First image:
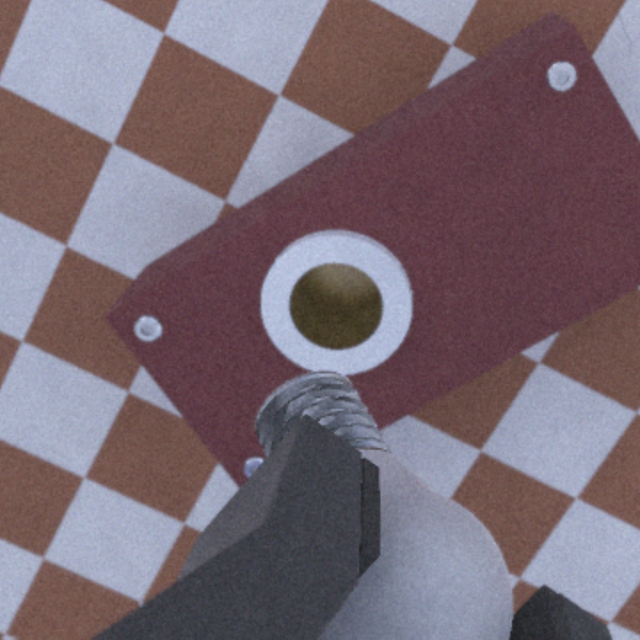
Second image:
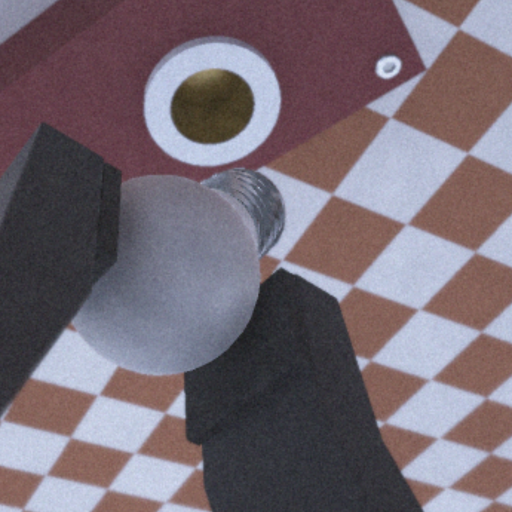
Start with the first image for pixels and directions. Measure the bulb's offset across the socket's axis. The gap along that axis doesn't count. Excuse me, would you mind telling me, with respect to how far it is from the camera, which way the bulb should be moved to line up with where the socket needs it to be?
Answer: Nearer the camera
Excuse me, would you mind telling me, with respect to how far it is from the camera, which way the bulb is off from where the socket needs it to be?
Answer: Too far from the camera
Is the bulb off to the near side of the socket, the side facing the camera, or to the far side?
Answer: far
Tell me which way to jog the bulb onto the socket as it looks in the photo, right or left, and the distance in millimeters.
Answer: Right, 1 millimeter
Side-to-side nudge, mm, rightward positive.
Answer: 1 mm
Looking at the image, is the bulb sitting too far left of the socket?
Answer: Yes
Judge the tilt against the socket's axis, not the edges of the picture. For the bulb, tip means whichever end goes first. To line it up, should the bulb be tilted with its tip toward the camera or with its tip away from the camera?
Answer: Tilt it 15° with its tip away from the camera.
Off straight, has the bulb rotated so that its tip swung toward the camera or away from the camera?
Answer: Toward the camera
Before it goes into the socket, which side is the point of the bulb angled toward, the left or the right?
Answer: It's angled toward the left.
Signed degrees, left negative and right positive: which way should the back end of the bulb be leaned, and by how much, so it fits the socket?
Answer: -32°
